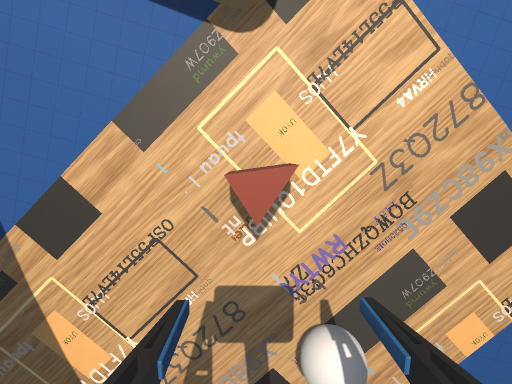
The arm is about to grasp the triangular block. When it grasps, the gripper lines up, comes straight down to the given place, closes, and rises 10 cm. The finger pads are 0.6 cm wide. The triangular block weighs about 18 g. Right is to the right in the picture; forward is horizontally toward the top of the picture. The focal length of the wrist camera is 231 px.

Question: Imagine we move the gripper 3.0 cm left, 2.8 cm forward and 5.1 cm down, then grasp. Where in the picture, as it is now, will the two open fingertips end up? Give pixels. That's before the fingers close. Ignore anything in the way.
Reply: [160, 213] and [277, 212]

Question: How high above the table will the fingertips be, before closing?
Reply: 1.4 cm

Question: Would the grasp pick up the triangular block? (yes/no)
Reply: no
